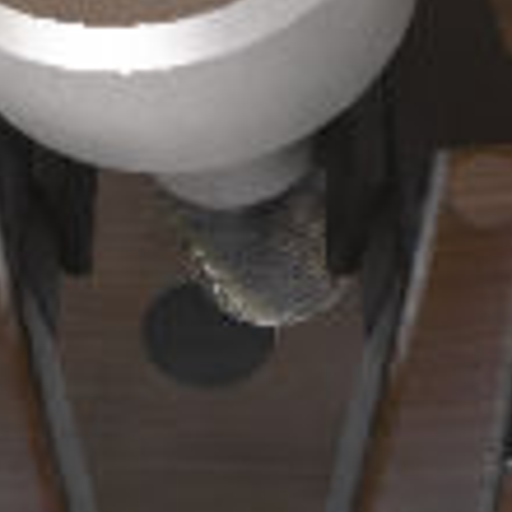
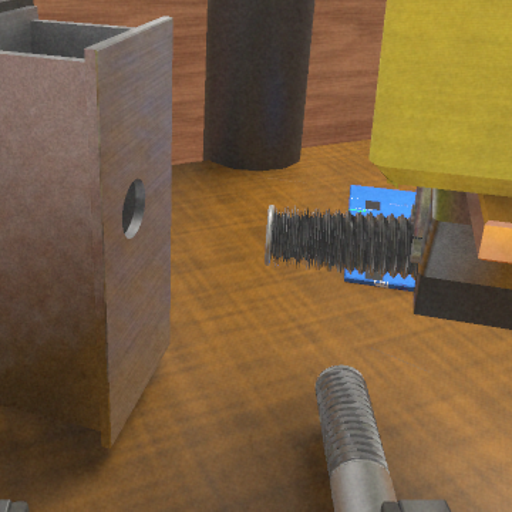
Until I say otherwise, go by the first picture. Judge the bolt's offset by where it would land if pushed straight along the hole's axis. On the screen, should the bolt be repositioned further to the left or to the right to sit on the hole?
It should be repositioned further to the left.
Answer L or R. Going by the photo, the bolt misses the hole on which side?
R
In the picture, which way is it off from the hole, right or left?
right
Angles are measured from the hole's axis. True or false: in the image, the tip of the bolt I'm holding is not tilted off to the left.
True
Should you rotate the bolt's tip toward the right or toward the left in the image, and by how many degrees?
Toward the left, 9°
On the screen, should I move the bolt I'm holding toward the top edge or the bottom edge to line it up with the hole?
top
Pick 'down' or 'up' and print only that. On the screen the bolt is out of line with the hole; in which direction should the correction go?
up
